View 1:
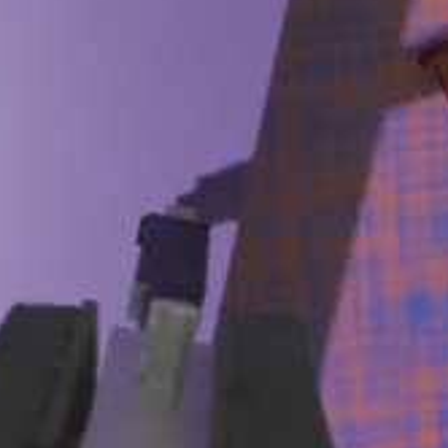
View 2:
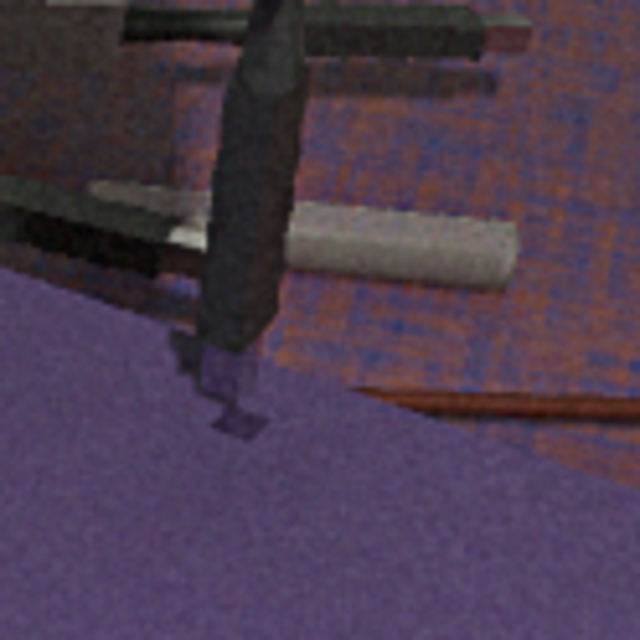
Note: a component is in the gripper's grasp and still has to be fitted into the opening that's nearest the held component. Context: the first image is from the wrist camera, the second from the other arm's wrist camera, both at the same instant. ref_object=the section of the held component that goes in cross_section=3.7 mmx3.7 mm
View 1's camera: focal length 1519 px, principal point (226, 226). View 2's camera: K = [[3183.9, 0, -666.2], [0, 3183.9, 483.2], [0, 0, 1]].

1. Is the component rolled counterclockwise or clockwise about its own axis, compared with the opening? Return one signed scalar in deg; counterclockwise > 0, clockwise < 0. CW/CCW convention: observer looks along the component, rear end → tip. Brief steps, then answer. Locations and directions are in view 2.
Across its tip, its midline runs from (209, 378) to (247, 392)
Matched to the opening, that would run from (209, 378) to (247, 392)
So it's rolled about 0°
Answer: 0
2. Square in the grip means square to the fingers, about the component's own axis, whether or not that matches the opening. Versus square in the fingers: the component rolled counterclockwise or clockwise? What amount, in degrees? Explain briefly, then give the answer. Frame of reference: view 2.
Across its tip, its midline runs from (209, 378) to (247, 392)
Square in the fingers, that would run from (207, 380) to (248, 390)
So it's rolled about 10° clockwise
Answer: Clockwise, 10 degrees
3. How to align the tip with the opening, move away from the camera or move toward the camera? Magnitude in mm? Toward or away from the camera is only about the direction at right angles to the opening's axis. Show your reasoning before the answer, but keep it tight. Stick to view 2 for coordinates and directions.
View 2: tip at (228, 385), opening at (240, 423)
View 1: tip at (178, 220), opening at (154, 233)
Let g be the gap along the axis, d the offset away from view 2's camera, and s the offset to the right in view 2
s ≈ -1.4 mm
In view 2 it looks 3.2 mm out along the axis: 0.8 g + 0.6 d = 3.2
In view 1 it looks 2.6 mm across the axis (right is positive): 0.92 d + 0.38 s = 2.6
Solving: g = 1.4 mm, d = 3.4 mm
Answer: Toward, 3.4 mm
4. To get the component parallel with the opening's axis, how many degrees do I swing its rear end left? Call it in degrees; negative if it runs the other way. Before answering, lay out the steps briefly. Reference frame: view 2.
Tip at (228, 385)
30 mm back along its center line: (265, 97)
If it were straight, that would be at (265, 98)
The difference has a component of 0.5 px right
At about 12.45 px/mm, that's 0.5 / 12.45 = 0.0 mm
Its rear end leans asin(0.0 / 30) = 0° that way
Answer: 0
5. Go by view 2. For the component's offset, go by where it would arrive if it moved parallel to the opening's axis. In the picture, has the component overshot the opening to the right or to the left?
It has overshot to the left.
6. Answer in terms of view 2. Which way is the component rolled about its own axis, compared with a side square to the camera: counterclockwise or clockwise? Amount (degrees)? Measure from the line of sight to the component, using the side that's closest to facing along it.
Can't tell exactly from this view: somewhere between 42 degrees clockwise and 6 degrees counterclockwise. I'd look again from closer, or from another side.
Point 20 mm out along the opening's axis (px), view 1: (143, 284)
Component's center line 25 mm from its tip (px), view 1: (169, 286)
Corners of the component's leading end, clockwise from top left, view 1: (166, 203), (196, 209), (190, 238), (160, 232)
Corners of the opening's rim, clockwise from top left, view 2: (229, 404), (271, 419), (250, 442), (208, 427)
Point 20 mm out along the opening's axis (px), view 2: (265, 236)
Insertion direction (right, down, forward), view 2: [0.07, 0.78, 0.62]
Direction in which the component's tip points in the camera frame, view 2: [0.07, 0.78, 0.62]
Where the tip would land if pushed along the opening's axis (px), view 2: (226, 399)
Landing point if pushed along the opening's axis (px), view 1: (179, 217)
